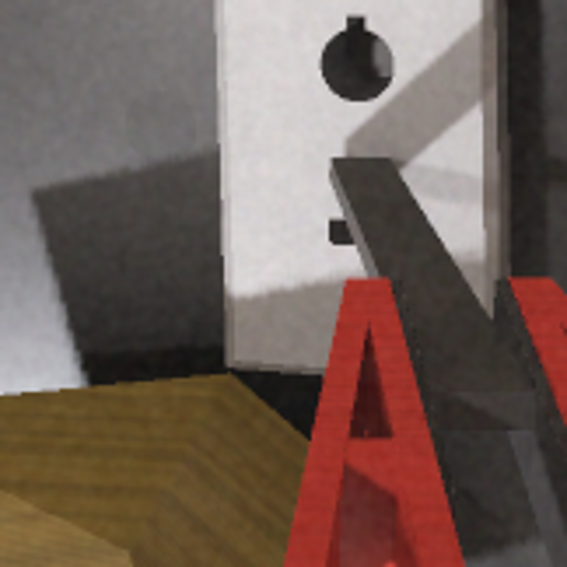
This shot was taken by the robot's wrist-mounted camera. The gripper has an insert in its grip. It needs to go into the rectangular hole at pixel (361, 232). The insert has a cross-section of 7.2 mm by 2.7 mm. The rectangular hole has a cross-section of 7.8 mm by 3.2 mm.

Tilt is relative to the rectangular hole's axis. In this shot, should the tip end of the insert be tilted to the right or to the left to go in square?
It should be tilted to the right.

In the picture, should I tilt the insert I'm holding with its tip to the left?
No

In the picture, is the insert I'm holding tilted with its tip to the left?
Yes

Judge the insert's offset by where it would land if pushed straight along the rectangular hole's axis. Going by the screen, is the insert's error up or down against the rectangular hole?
The error is up on the screen.
